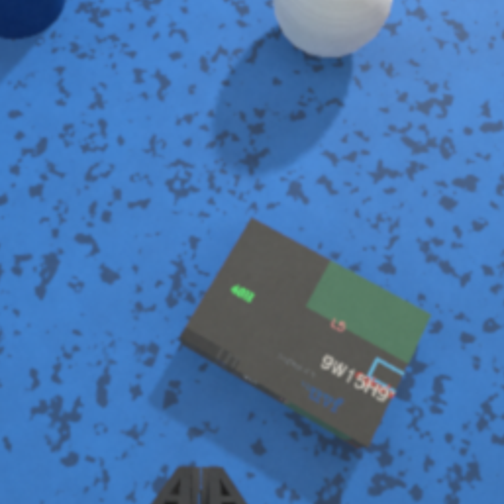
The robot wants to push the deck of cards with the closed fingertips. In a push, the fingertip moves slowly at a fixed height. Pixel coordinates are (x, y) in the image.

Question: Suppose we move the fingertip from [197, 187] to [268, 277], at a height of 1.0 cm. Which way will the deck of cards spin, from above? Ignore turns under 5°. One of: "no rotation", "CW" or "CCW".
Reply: no rotation
